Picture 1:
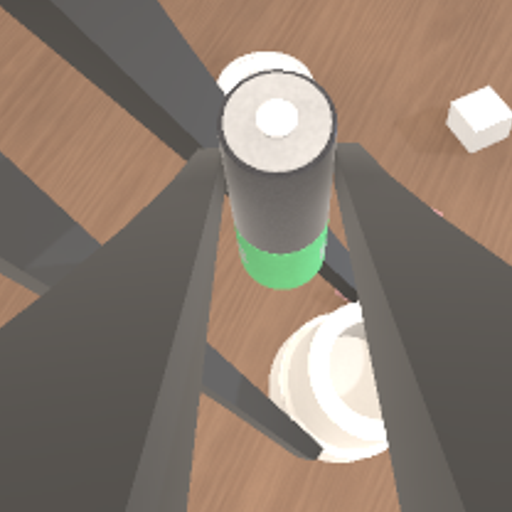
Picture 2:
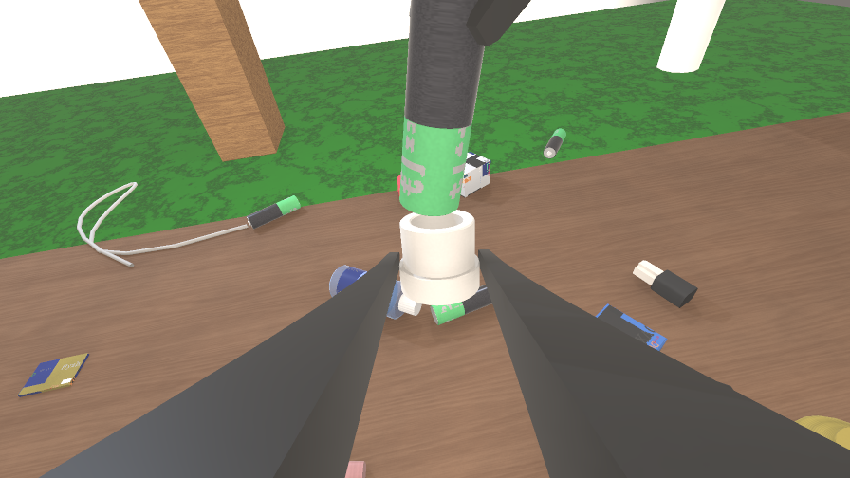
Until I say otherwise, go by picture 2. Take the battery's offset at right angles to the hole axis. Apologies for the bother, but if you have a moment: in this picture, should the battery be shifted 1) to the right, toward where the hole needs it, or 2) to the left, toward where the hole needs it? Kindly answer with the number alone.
1

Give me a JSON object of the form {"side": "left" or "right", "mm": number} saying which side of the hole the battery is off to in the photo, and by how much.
{"side": "left", "mm": 2}

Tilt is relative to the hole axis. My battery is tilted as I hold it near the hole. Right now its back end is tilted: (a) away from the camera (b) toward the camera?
b

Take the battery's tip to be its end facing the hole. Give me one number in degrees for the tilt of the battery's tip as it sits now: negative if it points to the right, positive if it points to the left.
+9°

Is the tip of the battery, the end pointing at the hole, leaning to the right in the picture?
No

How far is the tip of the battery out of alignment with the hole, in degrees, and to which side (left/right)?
9 degrees, left

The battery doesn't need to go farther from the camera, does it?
Yes, it does.

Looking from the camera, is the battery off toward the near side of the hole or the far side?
Near side
